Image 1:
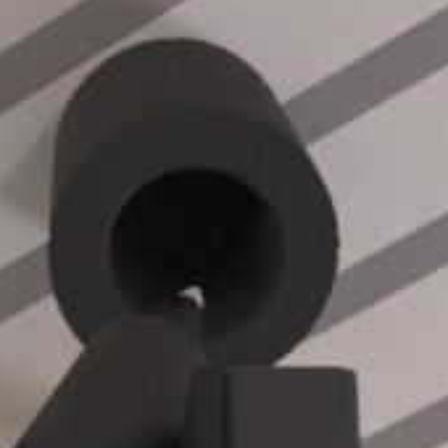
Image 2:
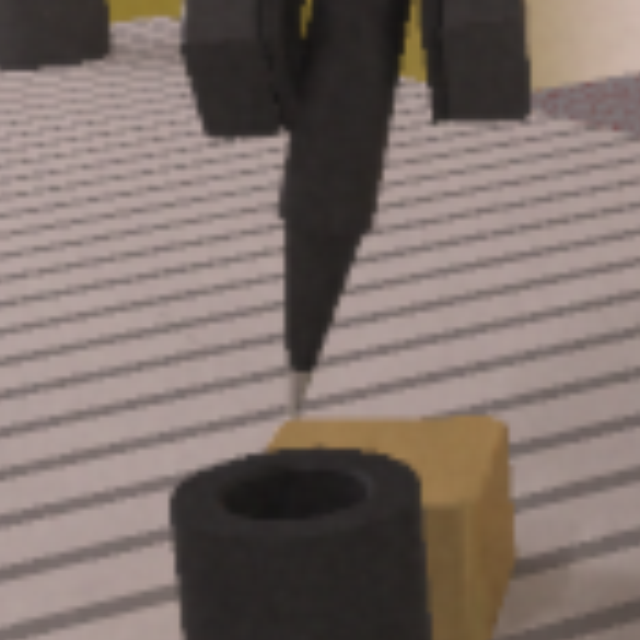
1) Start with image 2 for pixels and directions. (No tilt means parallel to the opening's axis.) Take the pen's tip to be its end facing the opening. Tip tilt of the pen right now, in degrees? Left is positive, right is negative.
+14°
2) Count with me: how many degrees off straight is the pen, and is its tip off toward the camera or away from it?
2 degrees, away from the camera.
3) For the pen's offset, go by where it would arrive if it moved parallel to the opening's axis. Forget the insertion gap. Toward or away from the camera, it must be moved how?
Toward the camera
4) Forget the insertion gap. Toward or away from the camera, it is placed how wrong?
Too far away from the camera
